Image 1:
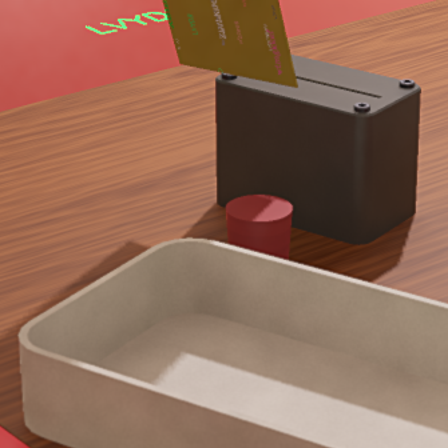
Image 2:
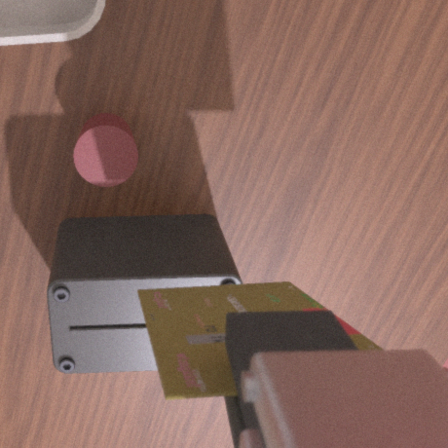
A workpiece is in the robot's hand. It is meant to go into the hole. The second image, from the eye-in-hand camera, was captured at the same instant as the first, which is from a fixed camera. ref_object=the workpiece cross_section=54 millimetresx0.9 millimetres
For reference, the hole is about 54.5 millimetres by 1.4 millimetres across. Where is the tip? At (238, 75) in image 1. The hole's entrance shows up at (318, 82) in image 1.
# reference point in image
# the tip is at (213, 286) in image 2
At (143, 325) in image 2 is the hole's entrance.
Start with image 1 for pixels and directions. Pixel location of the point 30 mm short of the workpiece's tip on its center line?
(220, 7)
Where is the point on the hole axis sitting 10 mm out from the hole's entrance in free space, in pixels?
(318, 57)
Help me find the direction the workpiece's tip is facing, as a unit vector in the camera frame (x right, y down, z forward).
[0.18, 0.74, 0.65]
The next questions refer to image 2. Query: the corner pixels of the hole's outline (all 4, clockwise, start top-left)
(72, 326), (215, 321), (214, 324), (72, 329)
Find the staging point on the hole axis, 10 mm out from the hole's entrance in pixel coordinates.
(145, 342)
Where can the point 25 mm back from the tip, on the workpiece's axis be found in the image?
(229, 306)
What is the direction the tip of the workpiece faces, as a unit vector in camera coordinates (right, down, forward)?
[-0.06, -0.13, 0.99]
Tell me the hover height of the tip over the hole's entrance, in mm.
2.6 mm
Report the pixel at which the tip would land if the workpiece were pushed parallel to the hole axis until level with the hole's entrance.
(212, 282)
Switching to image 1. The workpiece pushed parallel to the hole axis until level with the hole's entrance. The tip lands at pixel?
(238, 82)
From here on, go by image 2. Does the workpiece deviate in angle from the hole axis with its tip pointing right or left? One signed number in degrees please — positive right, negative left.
-5
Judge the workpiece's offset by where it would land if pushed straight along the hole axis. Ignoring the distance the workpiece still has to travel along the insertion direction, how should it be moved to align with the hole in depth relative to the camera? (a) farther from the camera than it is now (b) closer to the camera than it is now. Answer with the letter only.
a
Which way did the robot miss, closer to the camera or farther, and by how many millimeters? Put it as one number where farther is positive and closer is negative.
-13.0 mm
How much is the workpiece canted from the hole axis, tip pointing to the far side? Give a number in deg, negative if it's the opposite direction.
+17
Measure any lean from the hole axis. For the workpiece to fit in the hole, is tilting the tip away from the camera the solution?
No
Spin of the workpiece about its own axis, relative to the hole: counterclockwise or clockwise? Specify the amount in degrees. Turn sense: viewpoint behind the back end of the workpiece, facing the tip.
counterclockwise, 1 deg
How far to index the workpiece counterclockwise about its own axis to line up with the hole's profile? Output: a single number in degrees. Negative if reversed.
-1
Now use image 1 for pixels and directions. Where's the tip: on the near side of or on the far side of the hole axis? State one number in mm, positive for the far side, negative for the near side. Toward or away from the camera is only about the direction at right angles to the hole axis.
-0.6
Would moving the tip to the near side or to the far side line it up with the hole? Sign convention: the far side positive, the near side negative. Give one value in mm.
+0.6
